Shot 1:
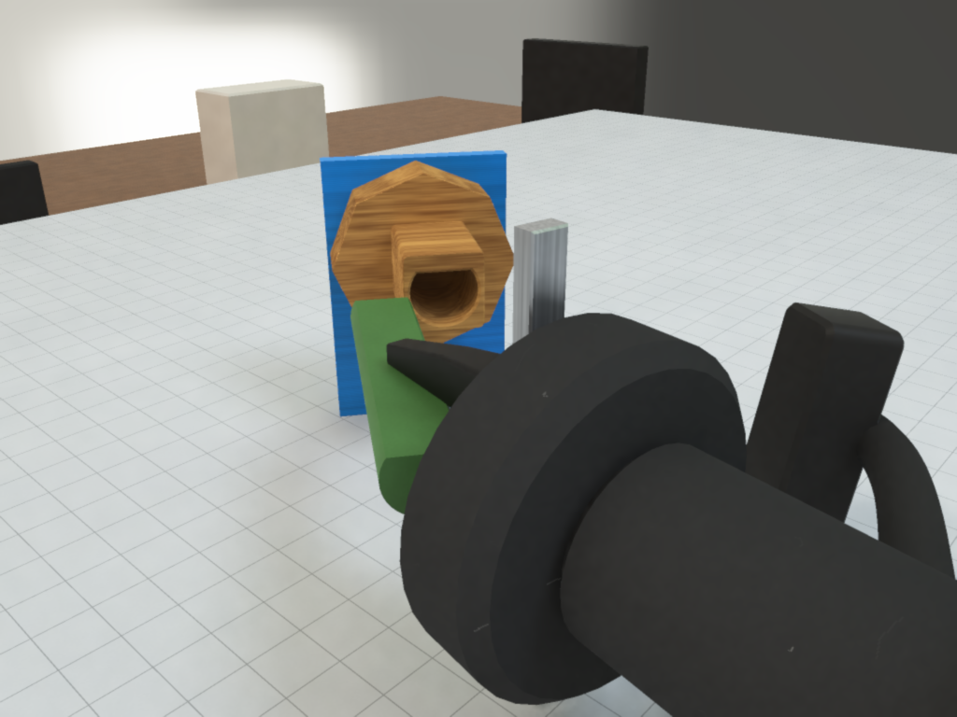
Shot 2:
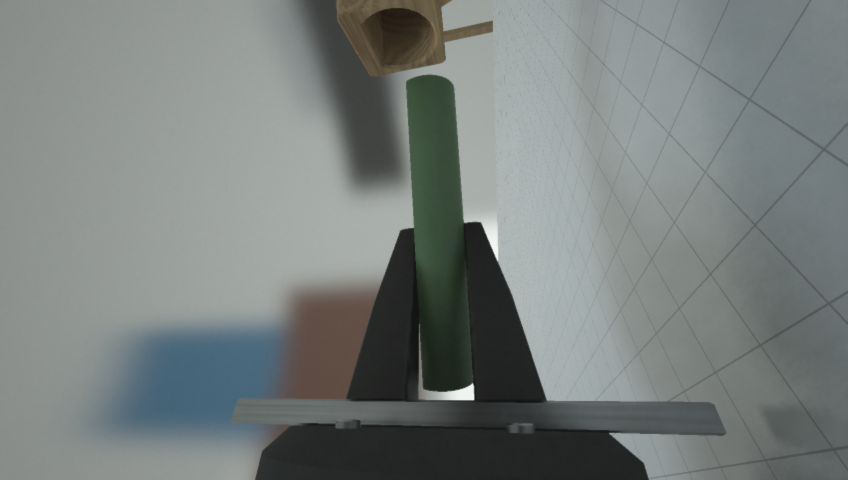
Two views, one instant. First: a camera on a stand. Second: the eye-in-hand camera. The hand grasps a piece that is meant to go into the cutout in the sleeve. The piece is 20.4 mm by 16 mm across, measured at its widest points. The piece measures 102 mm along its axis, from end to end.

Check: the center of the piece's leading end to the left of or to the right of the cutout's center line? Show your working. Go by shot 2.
Leading end at [426, 92], cutout at [397, 42]
Gap along the axis ≈ 4.4 mm
Pushed straight in, it lands at [425, 81]
Its miss has a component of 25.1 px right
Scale that way ≈ 2.97 px/mm
Offset = 25.1 / 2.97 = 8.5 mm
Answer: Right

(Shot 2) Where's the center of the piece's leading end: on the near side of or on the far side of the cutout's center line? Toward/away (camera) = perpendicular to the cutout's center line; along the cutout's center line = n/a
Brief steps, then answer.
Shot 2: leading end at [426, 92], cutout at [397, 42]
Shot 1: leading end at [382, 315], cutout at [444, 292]
Let g be the gap along the axis, d the offset away from shot 2's camera, and s the offset to the right in shot 2
s ≈ 8.5 mm
In shot 2 it looks 15.6 mm out along the axis: 0.78 g + 0.63 d - 0.03 s = 15.6
In shot 1 it looks -21.4 mm across the axis (right is positive): -0.85 d - 0.53 s = -21.4
Solving: g = 4.3 mm, d = 19.9 mm
Answer: Far side

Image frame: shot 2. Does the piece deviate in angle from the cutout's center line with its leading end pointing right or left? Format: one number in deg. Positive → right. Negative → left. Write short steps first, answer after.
Leading end at [426, 92]
50 mm back along its center line: [435, 226]
If it were straight, that would be at [437, 226]
The difference has a component of 2.6 px left
At about 2.84 px/mm, that's 2.6 / 2.84 = 0.9 mm
Its rear end leans asin(0.9 / 50) = 1° that way, so its leading end points right
Answer: 1
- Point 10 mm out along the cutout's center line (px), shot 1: [449, 303]
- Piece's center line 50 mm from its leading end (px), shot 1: [399, 379]
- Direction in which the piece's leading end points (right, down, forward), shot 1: [-0.19, -0.39, 0.90]
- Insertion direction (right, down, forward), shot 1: [-0.19, -0.41, 0.89]
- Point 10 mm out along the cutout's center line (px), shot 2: [399, 73]
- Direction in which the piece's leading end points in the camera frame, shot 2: [-0.06, -0.99, 0.09]
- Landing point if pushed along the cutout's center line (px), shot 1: [381, 311]
